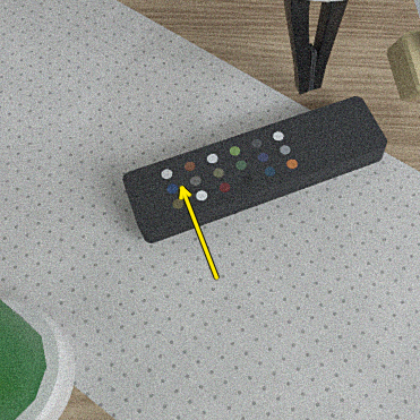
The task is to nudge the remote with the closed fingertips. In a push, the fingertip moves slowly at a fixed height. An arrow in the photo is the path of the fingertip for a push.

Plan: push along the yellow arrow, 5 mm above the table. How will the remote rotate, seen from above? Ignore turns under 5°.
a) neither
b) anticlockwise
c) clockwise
c
